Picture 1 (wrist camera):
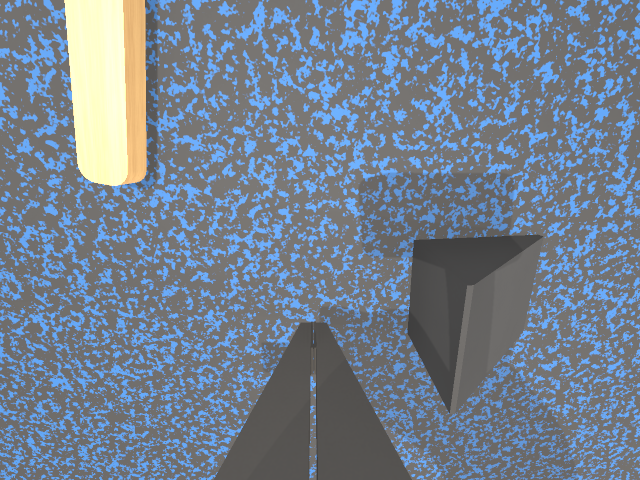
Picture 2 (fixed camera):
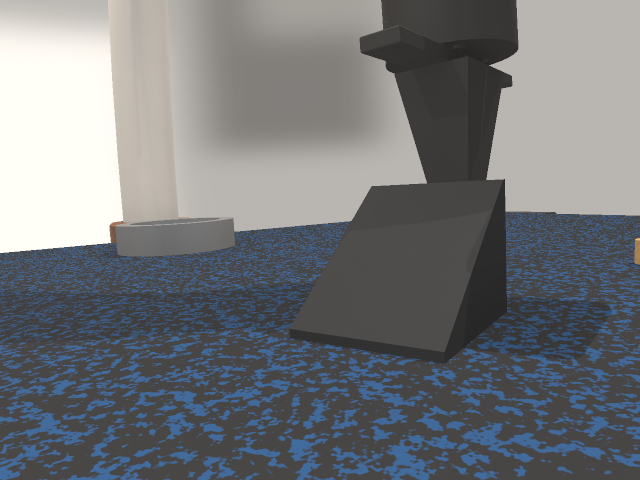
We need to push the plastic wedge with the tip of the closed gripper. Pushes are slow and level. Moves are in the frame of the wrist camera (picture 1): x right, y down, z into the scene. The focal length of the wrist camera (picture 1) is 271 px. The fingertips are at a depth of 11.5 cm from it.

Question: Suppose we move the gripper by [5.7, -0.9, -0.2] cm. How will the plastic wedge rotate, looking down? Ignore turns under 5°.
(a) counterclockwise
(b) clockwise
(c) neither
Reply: c
